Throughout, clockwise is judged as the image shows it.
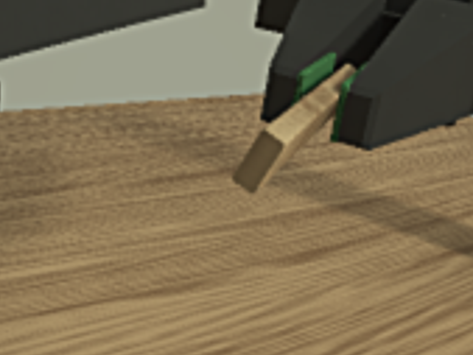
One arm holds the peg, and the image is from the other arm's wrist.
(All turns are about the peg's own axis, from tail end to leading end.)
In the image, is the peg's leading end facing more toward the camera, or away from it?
toward

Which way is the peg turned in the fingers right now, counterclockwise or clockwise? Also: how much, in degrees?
clockwise, 20°
